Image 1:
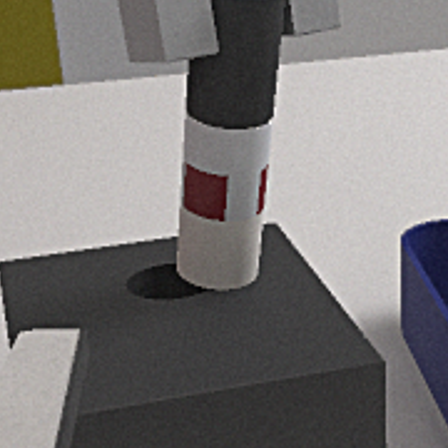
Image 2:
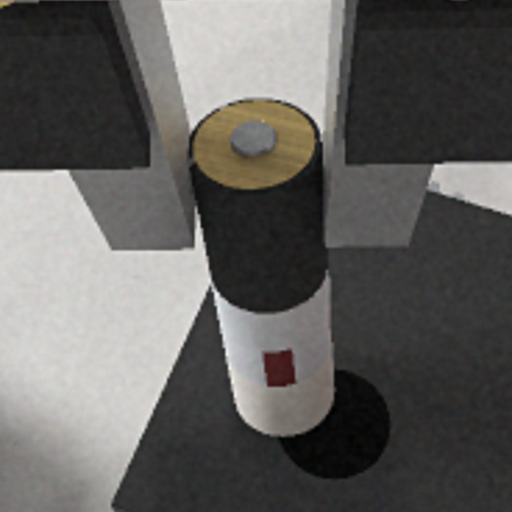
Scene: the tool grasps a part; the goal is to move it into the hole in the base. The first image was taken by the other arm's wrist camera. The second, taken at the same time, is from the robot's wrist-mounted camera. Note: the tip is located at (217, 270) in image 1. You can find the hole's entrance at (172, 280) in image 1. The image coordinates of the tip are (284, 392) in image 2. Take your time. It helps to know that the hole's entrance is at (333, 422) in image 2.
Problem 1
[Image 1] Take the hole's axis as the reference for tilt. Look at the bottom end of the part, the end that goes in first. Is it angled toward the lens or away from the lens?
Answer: away
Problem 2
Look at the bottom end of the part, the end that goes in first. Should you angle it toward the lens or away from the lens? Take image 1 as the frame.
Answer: toward
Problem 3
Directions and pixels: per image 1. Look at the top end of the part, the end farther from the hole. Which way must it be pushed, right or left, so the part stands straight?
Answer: Left
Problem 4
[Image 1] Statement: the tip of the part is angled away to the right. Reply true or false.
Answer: false
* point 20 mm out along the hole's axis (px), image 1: (163, 196)
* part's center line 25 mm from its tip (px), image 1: (225, 168)
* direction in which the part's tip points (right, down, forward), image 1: [-0.11, 0.83, 0.55]
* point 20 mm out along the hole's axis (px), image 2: (336, 384)
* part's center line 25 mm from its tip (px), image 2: (274, 313)
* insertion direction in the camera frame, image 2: [0.01, 0.49, 0.87]
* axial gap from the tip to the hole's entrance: 0.0017 m
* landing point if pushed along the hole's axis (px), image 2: (284, 395)
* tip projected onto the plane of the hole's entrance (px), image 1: (217, 277)
